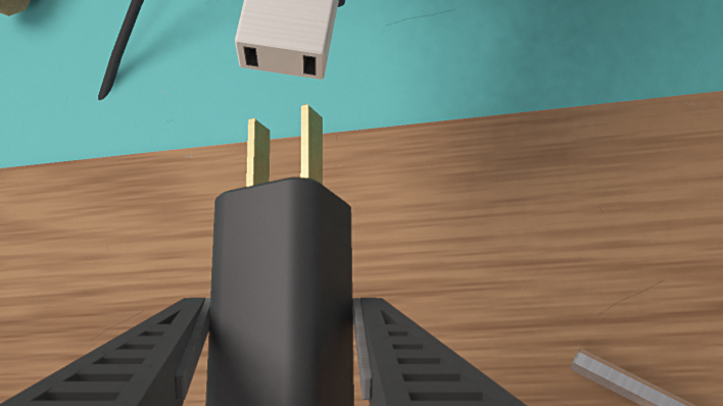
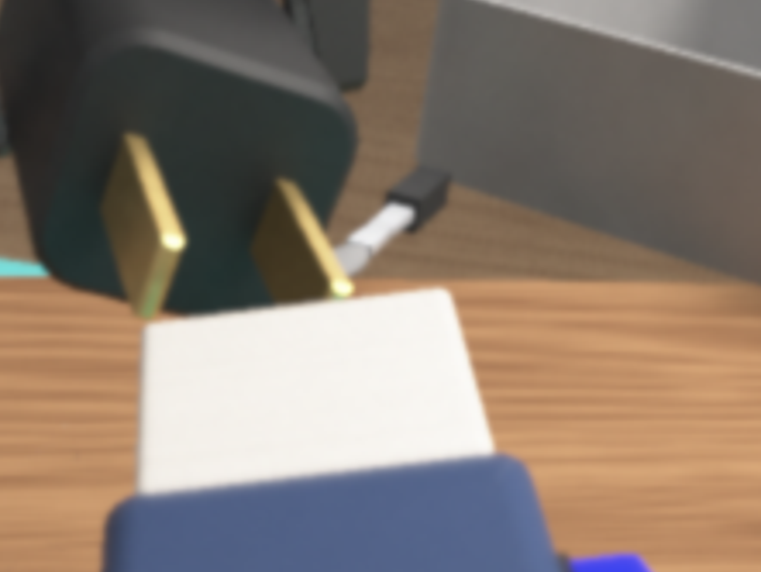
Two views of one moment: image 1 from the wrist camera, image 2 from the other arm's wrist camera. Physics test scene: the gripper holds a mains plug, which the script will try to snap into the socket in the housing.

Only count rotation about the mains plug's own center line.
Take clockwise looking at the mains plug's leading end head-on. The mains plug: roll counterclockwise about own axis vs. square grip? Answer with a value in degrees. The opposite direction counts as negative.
-28

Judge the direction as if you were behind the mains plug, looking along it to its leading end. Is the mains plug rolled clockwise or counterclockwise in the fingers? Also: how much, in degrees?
counterclockwise, 28 deg

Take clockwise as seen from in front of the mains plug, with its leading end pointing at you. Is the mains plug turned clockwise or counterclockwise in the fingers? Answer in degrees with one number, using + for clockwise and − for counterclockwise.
28

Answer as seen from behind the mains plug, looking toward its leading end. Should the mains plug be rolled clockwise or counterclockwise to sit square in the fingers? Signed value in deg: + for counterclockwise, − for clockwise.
-28
